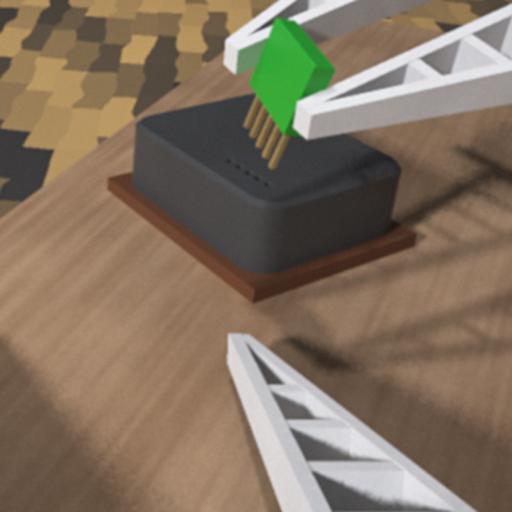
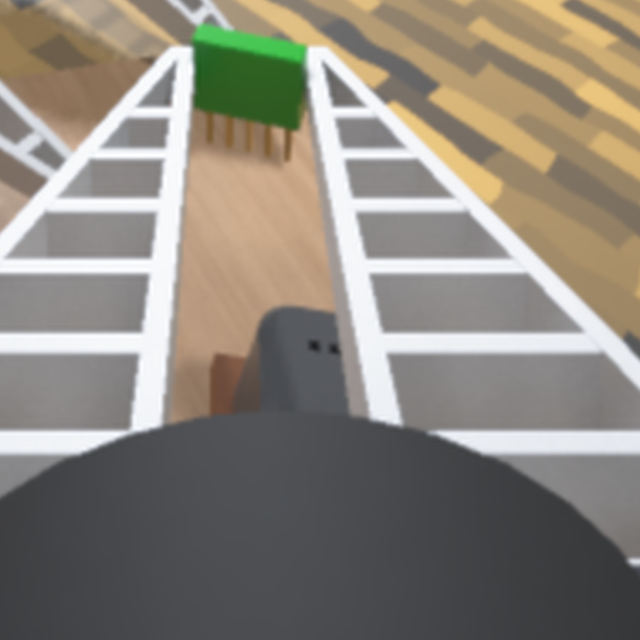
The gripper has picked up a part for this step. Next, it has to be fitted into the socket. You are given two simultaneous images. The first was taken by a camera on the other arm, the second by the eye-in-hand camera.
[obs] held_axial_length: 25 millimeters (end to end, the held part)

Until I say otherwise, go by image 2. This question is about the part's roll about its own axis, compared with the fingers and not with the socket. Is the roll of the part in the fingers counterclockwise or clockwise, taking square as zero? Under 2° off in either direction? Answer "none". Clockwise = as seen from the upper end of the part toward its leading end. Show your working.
Across its leading end, its midline runs from (207, 140) to (290, 159)
Square in the fingers, that would run from (205, 150) to (291, 150)
So it's rolled about 17° clockwise
Answer: clockwise
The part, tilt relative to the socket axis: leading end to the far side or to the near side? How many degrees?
11° to the far side
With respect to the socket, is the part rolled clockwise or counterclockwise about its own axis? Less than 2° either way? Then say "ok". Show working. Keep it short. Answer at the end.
Across its leading end, its midline runs from (207, 140) to (290, 159)
Matched to the socket, that would run from (205, 150) to (291, 150)
So it's rolled about 17° clockwise
Answer: clockwise
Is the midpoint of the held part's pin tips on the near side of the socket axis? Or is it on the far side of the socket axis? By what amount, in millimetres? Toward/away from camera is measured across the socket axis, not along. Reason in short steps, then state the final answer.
Image 2: leading end at (248, 150), socket at (355, 352)
Image 1: leading end at (258, 146), socket at (248, 172)
Let g be the gap along the axis, d the offset away from image 2's camera, and s the offset to the right in image 2
s ≈ -28.2 mm
In image 2 it looks 20.7 mm out along the axis: 0.69 g + 0.72 d + 0.07 s = 20.7
In image 1 it looks 5.5 mm out along the axis: 0.9 g - 0.18 d + 0.4 s = 5.5
Solving: g = 20.9 mm, d = 11.4 mm
Answer: 11.4 mm to the far side
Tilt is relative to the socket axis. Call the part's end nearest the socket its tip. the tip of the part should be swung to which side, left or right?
left
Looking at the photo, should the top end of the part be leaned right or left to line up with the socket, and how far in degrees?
Right, 11°
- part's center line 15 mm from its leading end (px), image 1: (285, 85)
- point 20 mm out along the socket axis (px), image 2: (390, 265)
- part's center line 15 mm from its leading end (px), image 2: (249, 86)
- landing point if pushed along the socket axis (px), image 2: (220, 238)
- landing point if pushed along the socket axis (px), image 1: (247, 234)
